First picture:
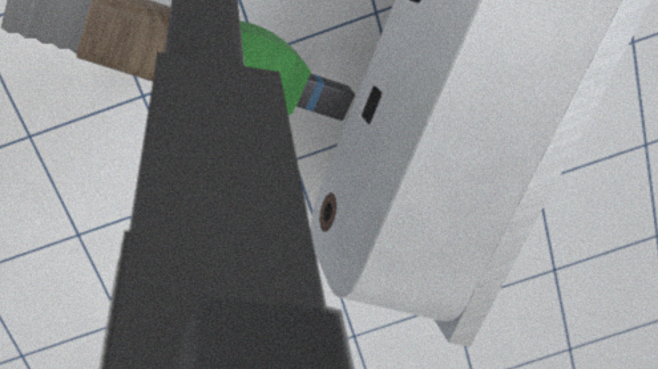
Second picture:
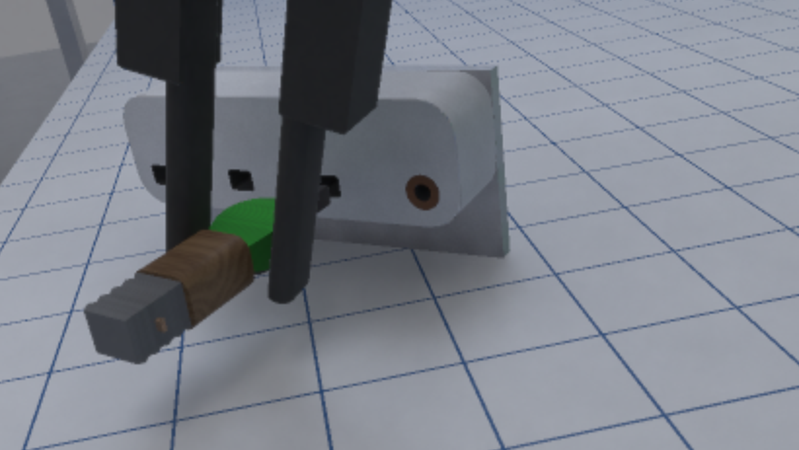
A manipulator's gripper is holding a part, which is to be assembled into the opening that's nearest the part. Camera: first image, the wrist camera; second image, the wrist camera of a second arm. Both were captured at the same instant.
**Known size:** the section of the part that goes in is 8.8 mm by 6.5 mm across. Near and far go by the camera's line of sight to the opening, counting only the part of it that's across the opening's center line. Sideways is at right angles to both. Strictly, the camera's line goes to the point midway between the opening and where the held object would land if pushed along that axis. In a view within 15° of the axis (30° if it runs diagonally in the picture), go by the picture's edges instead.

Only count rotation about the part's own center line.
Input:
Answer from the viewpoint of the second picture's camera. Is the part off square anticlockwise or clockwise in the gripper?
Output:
Anticlockwise

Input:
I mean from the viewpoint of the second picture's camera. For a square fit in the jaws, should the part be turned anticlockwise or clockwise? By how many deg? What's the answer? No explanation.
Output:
14.2 deg clockwise

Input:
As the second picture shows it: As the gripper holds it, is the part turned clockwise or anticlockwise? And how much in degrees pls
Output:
14.2 deg anticlockwise
